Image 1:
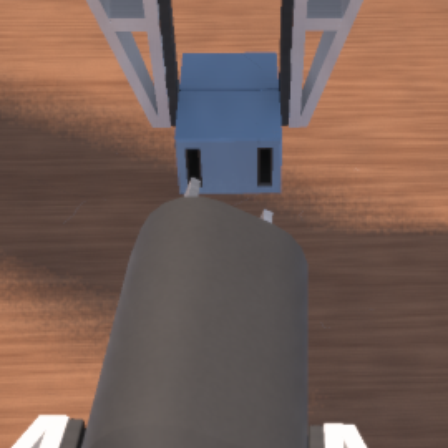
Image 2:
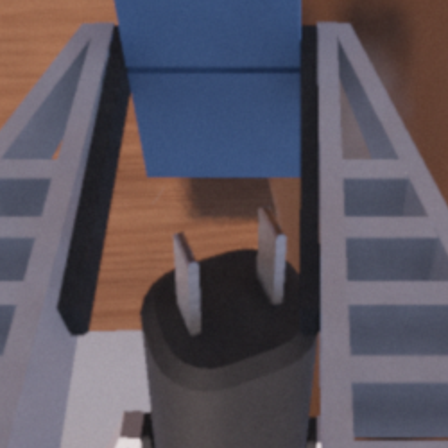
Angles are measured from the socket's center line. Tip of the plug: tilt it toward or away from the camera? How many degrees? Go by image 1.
Toward, 3°

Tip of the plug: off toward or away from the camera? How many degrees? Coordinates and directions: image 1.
Away, 3°

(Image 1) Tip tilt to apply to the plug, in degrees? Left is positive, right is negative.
+3°

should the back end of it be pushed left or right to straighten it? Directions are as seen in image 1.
right

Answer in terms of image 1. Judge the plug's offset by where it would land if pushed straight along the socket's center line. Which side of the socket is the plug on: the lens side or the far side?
the lens side

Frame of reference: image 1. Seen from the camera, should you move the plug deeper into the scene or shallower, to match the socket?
Deeper

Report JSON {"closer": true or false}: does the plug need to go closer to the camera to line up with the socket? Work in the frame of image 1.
{"closer": false}

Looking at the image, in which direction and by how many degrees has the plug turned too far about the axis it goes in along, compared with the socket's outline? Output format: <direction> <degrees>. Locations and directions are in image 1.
clockwise 24
